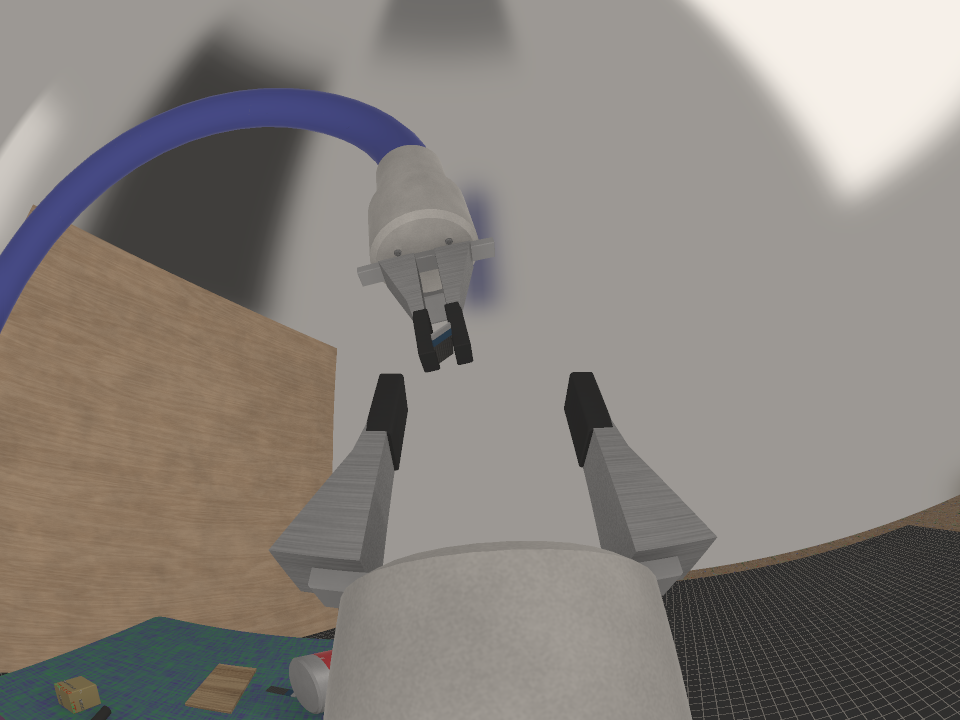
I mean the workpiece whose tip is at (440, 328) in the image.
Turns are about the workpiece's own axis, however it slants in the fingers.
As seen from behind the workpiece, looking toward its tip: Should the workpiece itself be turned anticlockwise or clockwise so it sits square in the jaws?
Anticlockwise
